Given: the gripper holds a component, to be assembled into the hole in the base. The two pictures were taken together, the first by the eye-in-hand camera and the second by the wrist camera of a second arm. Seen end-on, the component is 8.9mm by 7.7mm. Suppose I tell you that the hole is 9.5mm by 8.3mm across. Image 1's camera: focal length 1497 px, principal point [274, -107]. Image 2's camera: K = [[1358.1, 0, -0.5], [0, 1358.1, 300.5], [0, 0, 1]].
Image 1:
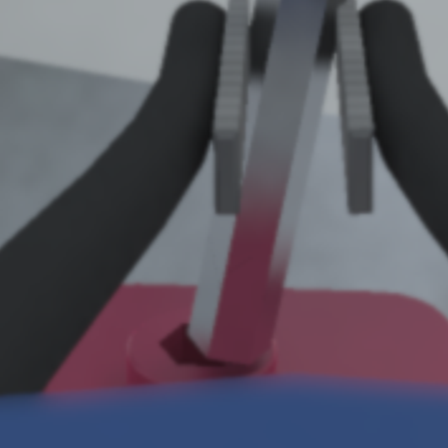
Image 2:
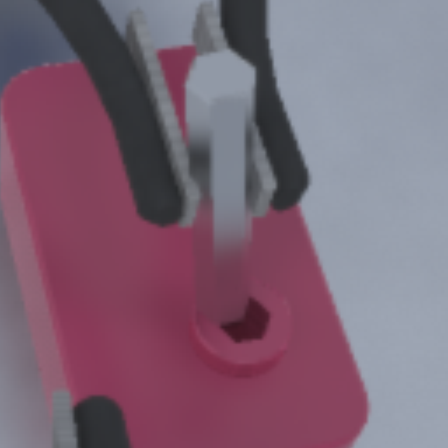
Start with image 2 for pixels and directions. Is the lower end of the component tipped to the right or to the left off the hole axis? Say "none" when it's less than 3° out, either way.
right
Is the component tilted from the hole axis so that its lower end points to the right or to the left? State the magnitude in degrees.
right, 8°
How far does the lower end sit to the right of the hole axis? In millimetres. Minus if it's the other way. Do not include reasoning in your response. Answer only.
-4
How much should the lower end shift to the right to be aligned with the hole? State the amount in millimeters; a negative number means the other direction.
4
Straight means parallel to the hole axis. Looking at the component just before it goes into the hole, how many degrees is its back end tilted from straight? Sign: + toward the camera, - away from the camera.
+5°
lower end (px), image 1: [228, 345]
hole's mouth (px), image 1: [201, 344]
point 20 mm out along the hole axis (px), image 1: [205, 172]
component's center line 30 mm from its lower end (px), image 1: [283, 83]
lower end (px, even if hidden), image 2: [223, 303]
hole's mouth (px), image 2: [243, 318]
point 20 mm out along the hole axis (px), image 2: [264, 253]
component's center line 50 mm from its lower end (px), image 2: [220, 124]
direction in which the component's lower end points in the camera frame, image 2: [0.15, 0.47, 0.87]
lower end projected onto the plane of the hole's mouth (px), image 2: [221, 308]
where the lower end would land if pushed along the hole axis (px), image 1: [228, 358]
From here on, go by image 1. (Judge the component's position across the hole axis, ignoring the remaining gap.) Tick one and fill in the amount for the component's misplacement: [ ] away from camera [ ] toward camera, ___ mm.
Toward camera, 3 mm
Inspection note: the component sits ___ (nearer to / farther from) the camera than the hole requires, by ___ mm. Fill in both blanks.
Nearer to, 3 mm
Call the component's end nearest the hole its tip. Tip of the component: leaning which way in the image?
Left
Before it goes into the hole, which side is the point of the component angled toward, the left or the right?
It's angled toward the left.
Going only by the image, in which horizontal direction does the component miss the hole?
Rightward
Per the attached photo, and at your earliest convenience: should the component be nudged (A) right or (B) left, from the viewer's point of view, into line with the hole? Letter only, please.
B
